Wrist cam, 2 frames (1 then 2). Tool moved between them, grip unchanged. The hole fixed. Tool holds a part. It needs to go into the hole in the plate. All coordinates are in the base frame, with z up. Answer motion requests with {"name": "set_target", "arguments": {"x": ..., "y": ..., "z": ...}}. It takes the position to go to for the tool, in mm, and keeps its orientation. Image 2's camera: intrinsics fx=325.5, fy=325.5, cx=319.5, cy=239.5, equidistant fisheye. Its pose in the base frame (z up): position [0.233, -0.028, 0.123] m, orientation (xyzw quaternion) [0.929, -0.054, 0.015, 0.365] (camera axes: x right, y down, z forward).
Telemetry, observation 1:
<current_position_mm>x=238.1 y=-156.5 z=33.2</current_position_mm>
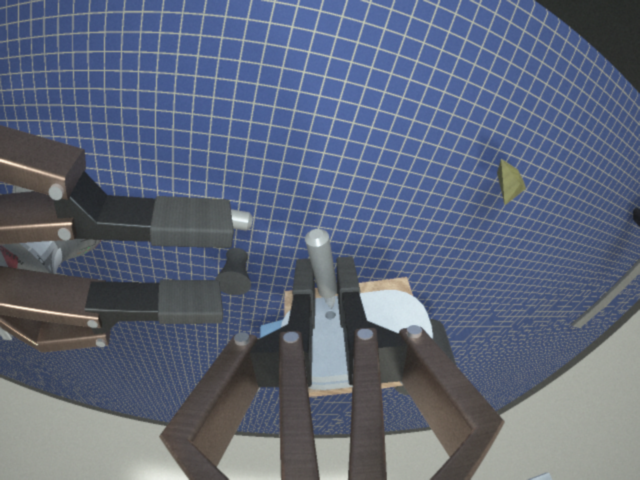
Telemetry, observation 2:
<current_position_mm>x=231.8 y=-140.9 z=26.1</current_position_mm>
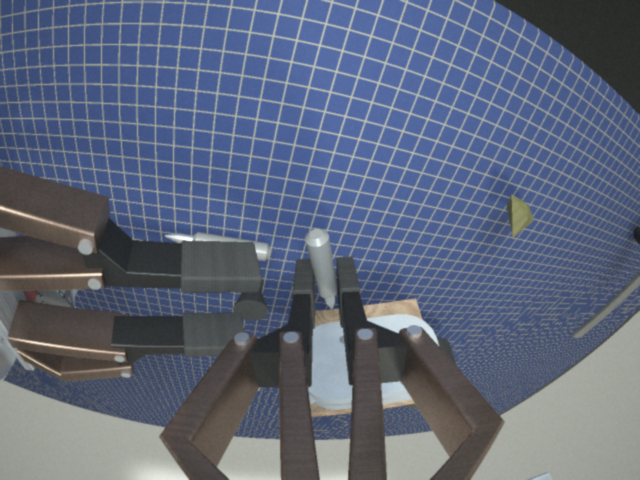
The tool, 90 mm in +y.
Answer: {"name": "set_target", "arguments": {"x": 231.8, "y": -50.9, "z": 26.1}}
